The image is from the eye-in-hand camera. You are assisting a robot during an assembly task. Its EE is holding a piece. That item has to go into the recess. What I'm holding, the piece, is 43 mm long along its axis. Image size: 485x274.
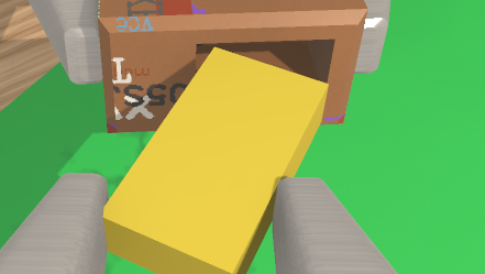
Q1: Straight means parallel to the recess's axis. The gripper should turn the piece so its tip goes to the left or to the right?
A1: So the tip goes to the left.
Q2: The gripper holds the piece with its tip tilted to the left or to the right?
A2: The tip is tilted to the right.
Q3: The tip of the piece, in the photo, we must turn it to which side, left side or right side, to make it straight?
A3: left
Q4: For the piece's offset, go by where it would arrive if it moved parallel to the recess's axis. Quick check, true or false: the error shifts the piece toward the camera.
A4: True
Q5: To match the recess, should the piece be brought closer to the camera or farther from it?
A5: Farther
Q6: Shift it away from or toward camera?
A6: Away
